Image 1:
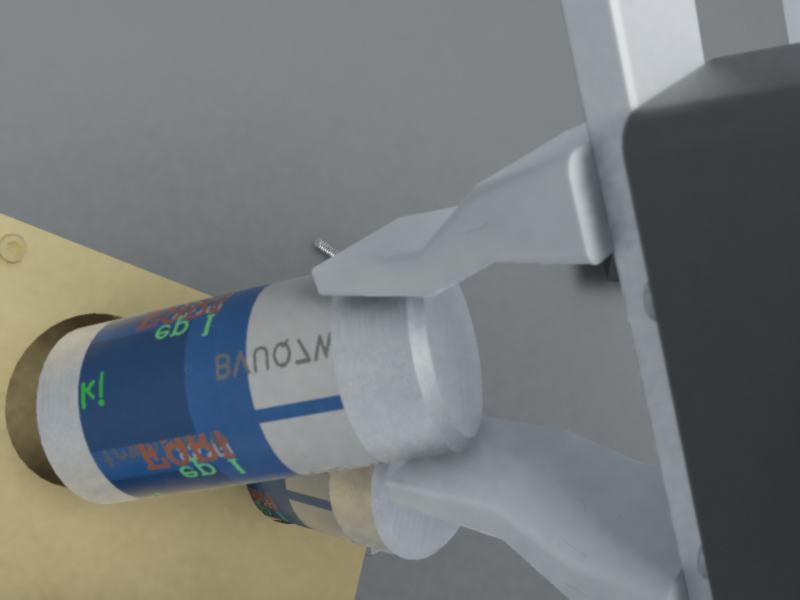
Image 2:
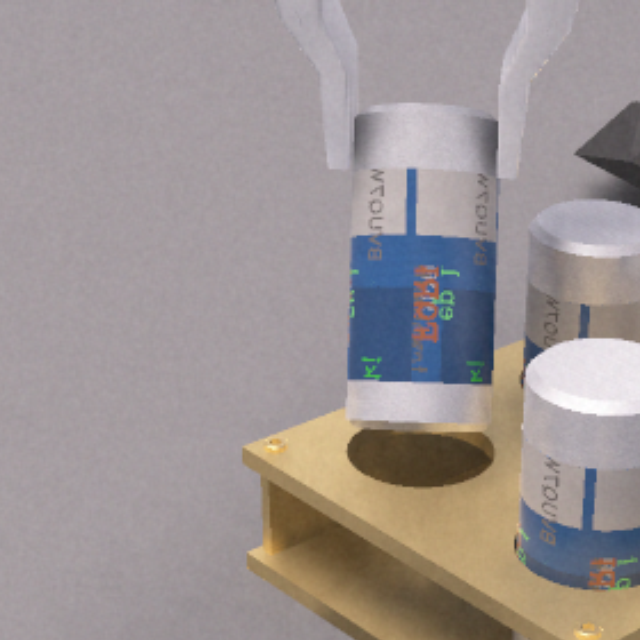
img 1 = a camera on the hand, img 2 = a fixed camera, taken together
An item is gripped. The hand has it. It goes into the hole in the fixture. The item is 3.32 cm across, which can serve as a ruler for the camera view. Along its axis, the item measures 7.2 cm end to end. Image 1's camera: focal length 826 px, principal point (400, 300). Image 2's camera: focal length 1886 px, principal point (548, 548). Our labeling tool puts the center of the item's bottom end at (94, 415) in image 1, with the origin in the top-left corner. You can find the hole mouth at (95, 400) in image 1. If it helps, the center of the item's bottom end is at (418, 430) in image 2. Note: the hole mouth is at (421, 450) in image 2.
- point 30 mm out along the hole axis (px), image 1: (178, 417)
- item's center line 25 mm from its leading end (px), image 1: (208, 393)
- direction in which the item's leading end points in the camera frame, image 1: [-0.93, 0.20, 0.31]
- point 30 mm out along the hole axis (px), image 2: (422, 333)
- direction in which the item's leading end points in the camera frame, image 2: [-0.04, 1.00, 0.08]
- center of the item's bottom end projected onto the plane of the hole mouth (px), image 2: (418, 459)
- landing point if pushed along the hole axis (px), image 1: (75, 410)
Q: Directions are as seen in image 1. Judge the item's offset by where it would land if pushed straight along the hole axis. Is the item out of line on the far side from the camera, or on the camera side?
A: On the camera side, 3.4 mm.
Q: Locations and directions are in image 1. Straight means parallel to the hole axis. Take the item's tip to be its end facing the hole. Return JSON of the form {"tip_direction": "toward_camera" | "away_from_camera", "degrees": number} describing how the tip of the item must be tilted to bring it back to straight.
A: {"tip_direction": "away_from_camera", "degrees": 20}
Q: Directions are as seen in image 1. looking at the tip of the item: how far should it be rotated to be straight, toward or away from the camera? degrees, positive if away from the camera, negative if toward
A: +20°
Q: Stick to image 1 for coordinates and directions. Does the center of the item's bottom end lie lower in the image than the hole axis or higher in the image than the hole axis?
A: lower
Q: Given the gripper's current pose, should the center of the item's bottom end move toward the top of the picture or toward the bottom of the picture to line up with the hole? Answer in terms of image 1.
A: up
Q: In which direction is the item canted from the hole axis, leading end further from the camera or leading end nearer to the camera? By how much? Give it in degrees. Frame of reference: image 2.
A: 27 degrees nearer
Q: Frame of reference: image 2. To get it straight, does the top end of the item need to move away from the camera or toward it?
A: Toward
